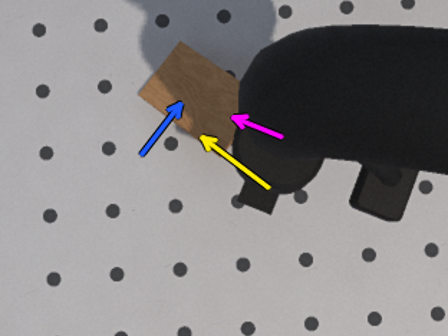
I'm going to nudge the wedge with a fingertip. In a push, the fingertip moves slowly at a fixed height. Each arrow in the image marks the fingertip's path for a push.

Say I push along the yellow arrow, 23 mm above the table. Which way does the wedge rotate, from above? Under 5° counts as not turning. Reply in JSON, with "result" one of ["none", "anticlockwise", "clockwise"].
{"result": "clockwise"}
